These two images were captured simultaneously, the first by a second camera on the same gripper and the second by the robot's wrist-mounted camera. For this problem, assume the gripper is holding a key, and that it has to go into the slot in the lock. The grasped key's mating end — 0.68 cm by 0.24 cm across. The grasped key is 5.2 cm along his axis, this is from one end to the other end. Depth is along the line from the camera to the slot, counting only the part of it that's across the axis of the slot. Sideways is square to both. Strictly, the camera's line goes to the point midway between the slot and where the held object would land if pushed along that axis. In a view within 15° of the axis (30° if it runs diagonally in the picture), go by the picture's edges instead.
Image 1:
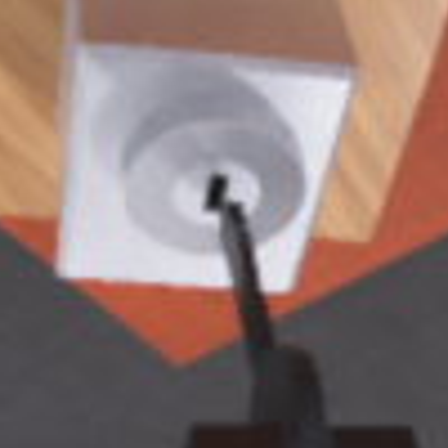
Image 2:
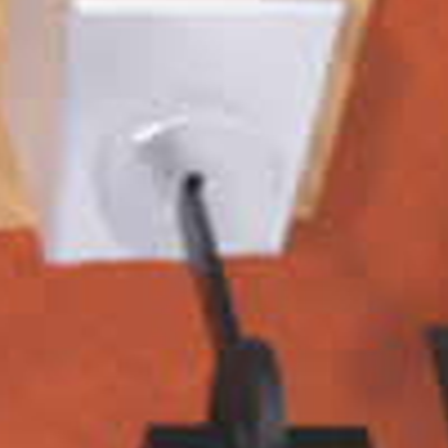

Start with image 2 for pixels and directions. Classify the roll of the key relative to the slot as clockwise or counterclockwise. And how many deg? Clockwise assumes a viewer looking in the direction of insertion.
Hard to tell from this view: somewhere between 20 deg clockwise and 10 deg counterclockwise. I'd look again from closer, or from another side.
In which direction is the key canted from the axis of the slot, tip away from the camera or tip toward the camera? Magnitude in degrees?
0 deg
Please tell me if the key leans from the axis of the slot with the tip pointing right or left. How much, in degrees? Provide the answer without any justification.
right, 5 deg
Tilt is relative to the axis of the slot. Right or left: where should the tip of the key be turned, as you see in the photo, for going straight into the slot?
left
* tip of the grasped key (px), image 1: (227, 205)
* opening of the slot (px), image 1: (216, 193)
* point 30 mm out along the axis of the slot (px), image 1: (234, 353)
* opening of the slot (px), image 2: (191, 192)
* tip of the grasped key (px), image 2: (184, 196)
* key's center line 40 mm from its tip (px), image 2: (241, 412)
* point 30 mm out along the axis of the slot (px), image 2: (254, 337)
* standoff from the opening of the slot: 2 mm
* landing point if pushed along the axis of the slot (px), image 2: (181, 189)
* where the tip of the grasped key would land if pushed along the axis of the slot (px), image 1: (226, 197)
